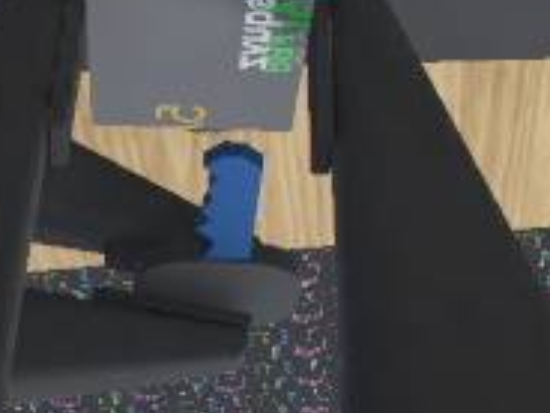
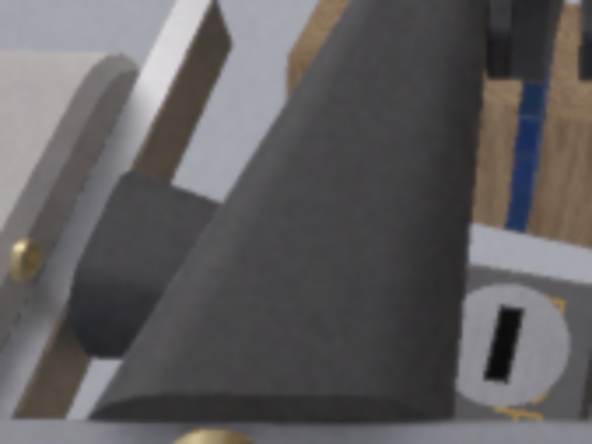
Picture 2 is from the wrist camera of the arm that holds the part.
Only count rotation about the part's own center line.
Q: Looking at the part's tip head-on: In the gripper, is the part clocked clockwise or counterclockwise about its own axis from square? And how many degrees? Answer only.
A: counterclockwise, 8°
